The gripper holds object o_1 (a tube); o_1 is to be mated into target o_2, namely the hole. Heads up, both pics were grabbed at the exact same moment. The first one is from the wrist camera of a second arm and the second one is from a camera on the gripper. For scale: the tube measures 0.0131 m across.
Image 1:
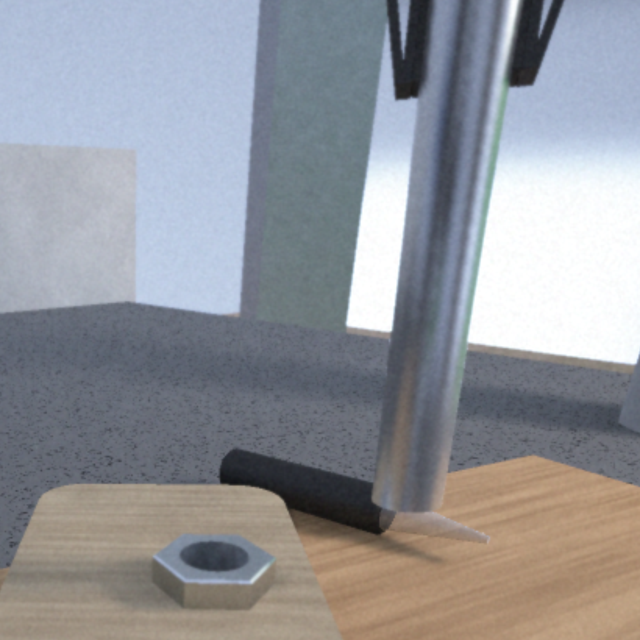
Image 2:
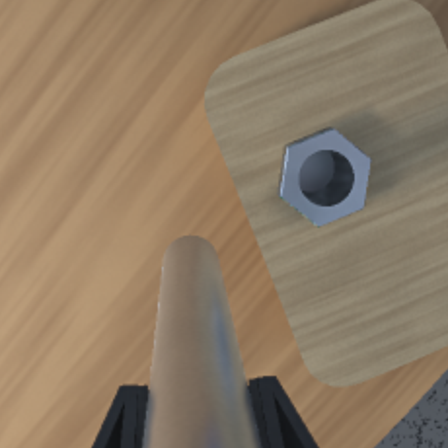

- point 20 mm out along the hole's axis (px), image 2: x=342, y=189
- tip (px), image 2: x=190, y=262
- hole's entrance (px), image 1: x=214, y=555
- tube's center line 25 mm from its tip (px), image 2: x=192, y=293
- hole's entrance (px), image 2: x=326, y=178
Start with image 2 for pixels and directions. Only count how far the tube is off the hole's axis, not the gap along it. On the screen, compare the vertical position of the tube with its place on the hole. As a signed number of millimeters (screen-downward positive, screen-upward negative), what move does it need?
-18.9 mm
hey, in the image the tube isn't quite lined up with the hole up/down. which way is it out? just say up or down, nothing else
down
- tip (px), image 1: x=406, y=500
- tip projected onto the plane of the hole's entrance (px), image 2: x=191, y=252
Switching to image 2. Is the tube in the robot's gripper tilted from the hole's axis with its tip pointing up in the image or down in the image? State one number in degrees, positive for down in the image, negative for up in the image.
0
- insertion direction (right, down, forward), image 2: [0.08, -0.15, 0.99]
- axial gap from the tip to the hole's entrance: 10.7 mm
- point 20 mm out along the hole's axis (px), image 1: x=219, y=461
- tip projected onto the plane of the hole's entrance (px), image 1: x=397, y=549
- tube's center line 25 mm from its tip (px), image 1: x=423, y=373
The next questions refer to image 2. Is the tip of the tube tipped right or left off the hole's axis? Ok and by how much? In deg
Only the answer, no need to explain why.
2° left
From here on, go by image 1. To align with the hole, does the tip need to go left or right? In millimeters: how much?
35.7 mm left
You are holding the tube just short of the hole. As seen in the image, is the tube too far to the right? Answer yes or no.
Yes
